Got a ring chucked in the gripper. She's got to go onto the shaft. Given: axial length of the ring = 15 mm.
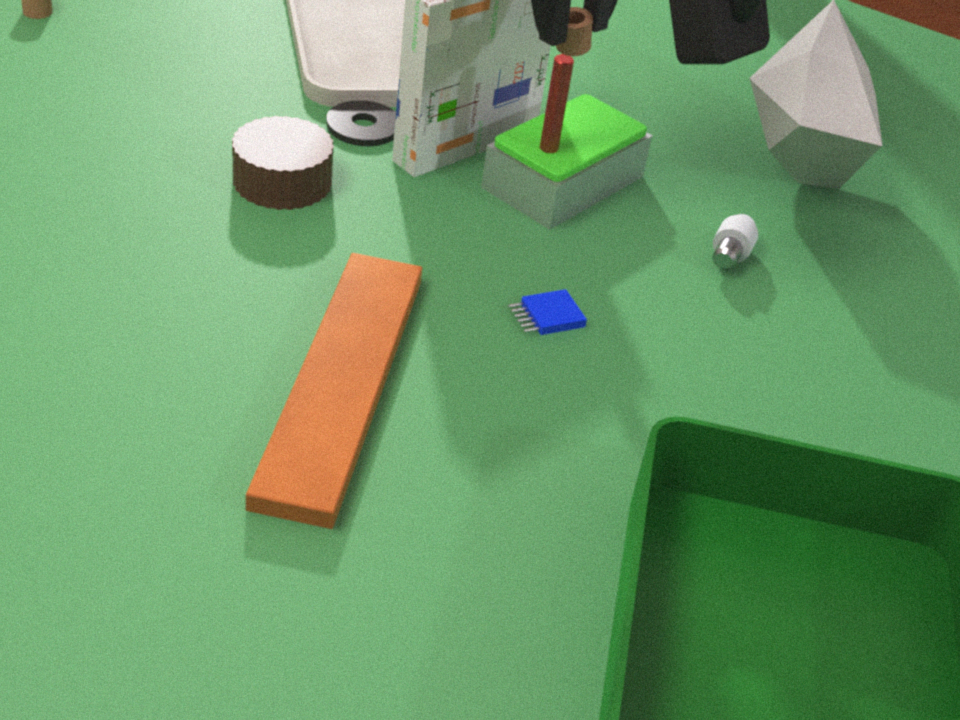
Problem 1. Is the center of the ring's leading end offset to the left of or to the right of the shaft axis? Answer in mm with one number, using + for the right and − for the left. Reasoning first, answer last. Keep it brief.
Leading end at (573, 46), shaft at (564, 58)
Gap along the axis ≈ 8.2 mm
Pushed straight on, it lands at (570, 62)
Its miss has a component of 6.8 px to the right
Scale that way ≈ 2.19 px/mm
Offset = 6.8 / 2.19 = 3.1 mm
Answer: 3.1

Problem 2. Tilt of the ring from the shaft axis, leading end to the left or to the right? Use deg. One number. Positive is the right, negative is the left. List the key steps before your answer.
Leading end at (573, 46)
10 mm back along its center line: (573, 27)
If it were straight, that would be at (577, 25)
The difference has a component of 2.7 px to the left
At about 2.24 px/mm, that's 2.7 / 2.24 = 1.2 mm
Its upper end leans asin(1.2 / 10) = 7° that way, so its leading end points to the right
Answer: 7

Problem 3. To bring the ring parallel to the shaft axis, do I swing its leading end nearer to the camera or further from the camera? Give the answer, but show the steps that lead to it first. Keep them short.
Leading end at (573, 46)
10 mm back along its center line: (573, 27)
If it were straight, that would be at (577, 25)
The difference has a component of 1.7 px nearer to the camera
At about 1.01 px/mm, that's 1.7 / 1.01 = 1.7 mm
Its upper end leans asin(1.7 / 10) = 10° that way, so its leading end points further from the camera
Answer: nearer

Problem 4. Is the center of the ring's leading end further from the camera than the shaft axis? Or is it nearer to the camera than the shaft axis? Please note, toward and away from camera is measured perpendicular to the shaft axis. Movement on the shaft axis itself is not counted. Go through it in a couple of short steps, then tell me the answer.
Leading end at (573, 46), shaft at (564, 58)
Gap along the axis ≈ 8.2 mm
Pushed straight on, it lands at (570, 62)
Its miss has a component of 2.8 px nearer to the camera
Scale that way ≈ 1.04 px/mm
Offset = 2.8 / 1.04 = 2.7 mm
Answer: nearer
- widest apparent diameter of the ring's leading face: 36 px
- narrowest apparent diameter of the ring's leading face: 21 px
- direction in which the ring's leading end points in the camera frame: [0.03, 0.65, 0.76]
